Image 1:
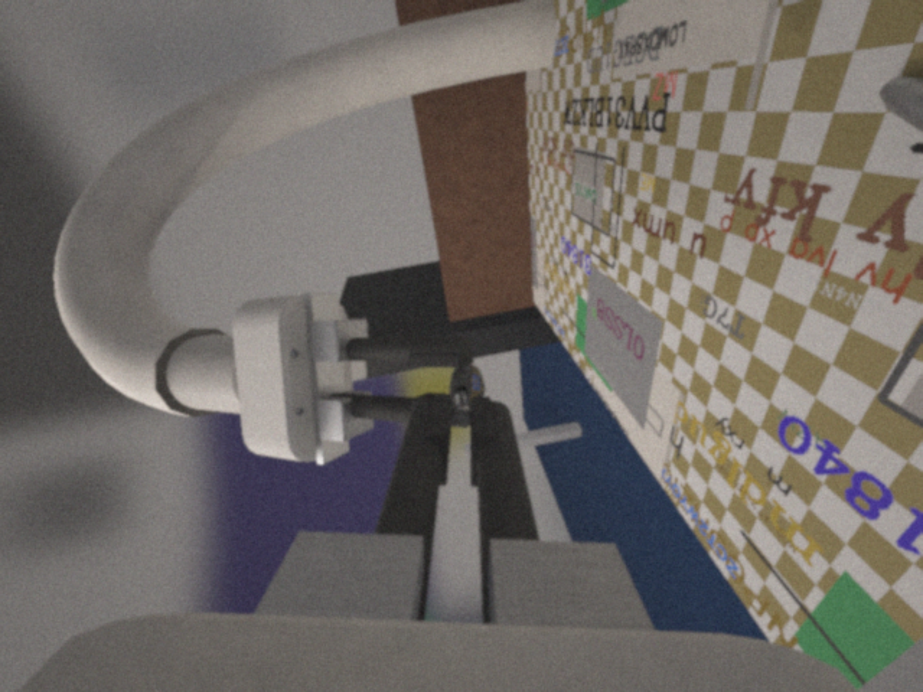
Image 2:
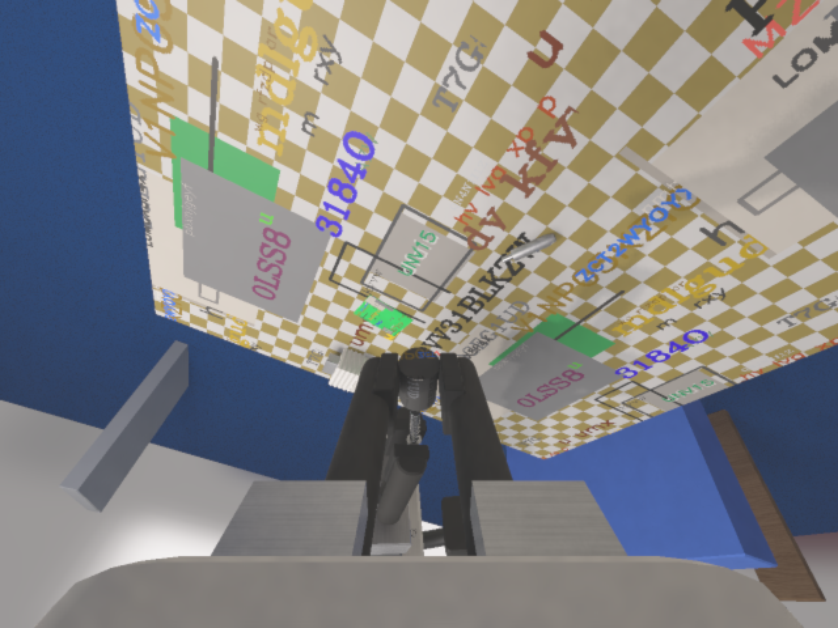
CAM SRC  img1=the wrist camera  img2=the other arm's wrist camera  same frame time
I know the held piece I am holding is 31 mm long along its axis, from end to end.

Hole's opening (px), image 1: (462, 391)
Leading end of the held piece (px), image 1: (462, 396)
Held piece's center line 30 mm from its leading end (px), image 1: (461, 417)
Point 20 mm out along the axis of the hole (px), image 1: (461, 402)
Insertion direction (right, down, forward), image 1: [0.01, -0.12, 0.99]
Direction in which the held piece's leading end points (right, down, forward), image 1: [0.01, -0.12, 0.99]
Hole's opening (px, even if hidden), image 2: (416, 399)
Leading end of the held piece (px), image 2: (415, 411)
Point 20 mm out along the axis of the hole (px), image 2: (414, 422)
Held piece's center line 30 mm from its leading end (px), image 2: (413, 442)
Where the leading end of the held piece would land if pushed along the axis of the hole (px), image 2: (416, 399)
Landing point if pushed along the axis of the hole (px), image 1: (462, 391)
